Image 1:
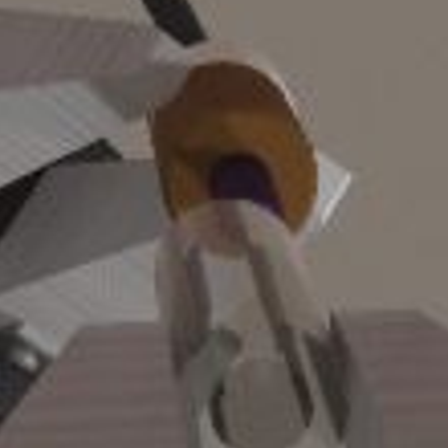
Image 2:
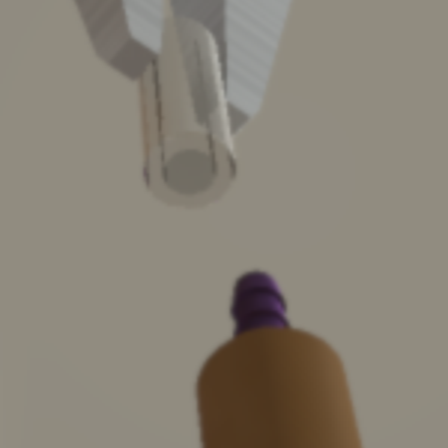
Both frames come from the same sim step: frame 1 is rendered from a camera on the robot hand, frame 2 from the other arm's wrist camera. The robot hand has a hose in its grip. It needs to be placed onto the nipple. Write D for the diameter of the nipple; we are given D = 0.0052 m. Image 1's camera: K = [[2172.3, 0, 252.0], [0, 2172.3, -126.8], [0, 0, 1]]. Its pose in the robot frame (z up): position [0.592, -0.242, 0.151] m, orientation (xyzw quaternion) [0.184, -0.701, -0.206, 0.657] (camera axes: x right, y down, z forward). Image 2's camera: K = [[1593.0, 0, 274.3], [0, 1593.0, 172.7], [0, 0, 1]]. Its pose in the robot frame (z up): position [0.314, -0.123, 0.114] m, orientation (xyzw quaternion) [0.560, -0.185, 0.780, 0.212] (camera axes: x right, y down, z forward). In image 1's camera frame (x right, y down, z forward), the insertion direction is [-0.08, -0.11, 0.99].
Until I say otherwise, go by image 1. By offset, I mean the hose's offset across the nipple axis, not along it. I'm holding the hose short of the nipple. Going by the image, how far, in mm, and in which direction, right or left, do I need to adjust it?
2.7 mm, right

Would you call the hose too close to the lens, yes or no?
Yes

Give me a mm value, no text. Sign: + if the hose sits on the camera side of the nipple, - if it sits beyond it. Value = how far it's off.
3.9
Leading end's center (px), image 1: [226, 268]
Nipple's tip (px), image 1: [254, 227]
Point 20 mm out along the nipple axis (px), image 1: [279, 308]
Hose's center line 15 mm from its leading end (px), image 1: [244, 341]
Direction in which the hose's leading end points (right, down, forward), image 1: [-0.08, -0.11, 0.99]
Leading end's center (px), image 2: [190, 172]
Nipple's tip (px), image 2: [255, 288]
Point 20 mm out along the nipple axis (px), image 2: [236, 173]
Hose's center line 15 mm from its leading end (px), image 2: [181, 100]
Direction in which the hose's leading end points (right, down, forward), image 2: [0.11, 0.54, -0.84]
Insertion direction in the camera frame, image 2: [0.11, 0.54, -0.84]
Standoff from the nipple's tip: 20.8 mm
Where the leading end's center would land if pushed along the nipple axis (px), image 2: [204, 292]
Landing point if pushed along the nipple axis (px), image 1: [206, 189]
